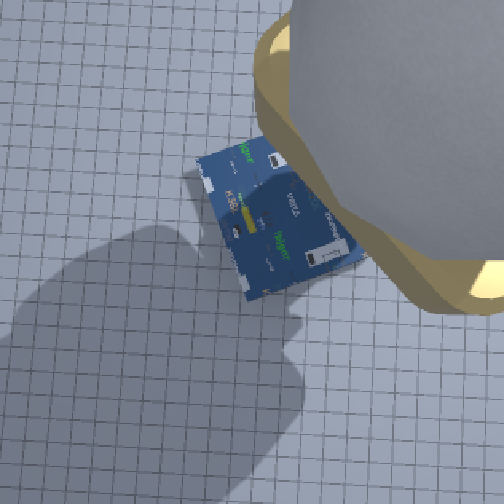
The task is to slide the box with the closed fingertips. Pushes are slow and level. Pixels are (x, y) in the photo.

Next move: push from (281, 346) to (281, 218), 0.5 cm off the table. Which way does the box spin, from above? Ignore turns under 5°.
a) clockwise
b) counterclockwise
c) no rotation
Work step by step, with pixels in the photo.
In the photo, it goes mostly up.
The center of mass is at (283, 209).
The push's line passes through the center of mass.
Pushing up, through the center of mass, slides it with almost no turn.
Answer: c
